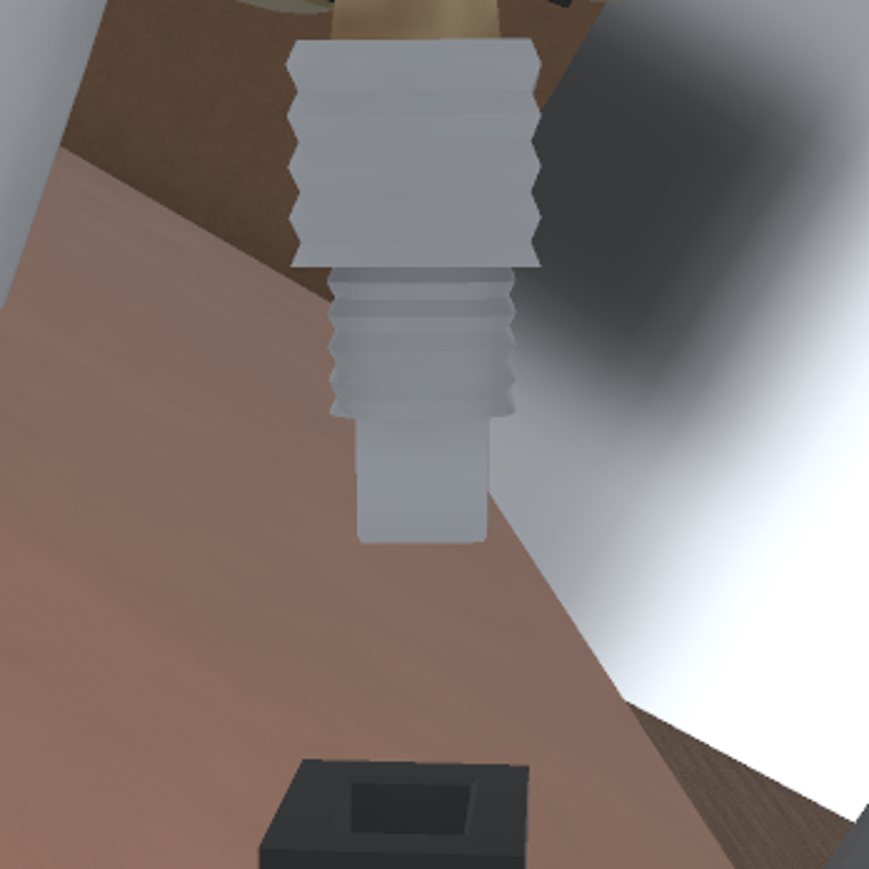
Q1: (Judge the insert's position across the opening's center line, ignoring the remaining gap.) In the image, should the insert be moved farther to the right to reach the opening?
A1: No
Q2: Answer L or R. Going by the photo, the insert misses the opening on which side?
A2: R
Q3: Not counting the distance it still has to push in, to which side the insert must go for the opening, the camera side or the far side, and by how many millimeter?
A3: To the camera side, 3.9 mm.
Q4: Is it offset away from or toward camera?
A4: Away
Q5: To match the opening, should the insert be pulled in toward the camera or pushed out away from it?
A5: Pulled in
